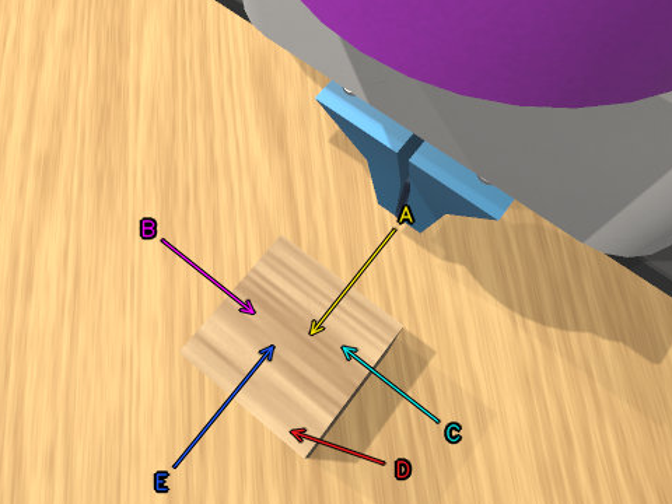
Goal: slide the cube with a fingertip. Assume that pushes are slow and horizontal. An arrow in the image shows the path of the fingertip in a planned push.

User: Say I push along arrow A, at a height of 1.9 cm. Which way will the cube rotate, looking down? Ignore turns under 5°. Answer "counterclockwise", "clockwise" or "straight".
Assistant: straight
